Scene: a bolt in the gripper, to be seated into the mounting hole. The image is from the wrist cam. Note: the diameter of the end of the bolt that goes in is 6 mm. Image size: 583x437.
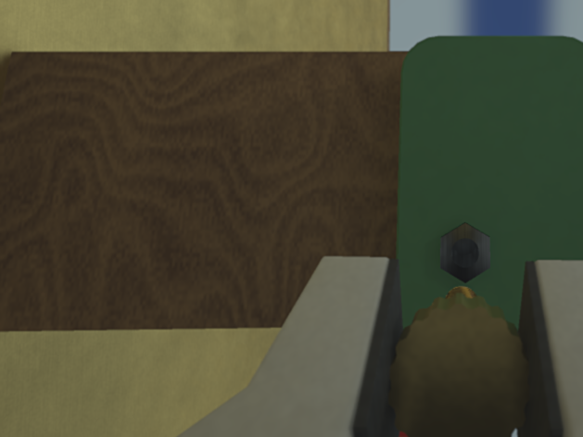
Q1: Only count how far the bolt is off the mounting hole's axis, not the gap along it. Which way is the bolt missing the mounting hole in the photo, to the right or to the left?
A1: It's missing it to the left.
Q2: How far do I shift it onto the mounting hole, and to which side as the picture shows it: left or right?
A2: 0.9 mm to the right
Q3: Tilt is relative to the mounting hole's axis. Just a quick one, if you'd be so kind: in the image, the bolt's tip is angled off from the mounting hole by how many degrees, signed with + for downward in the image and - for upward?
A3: +2°
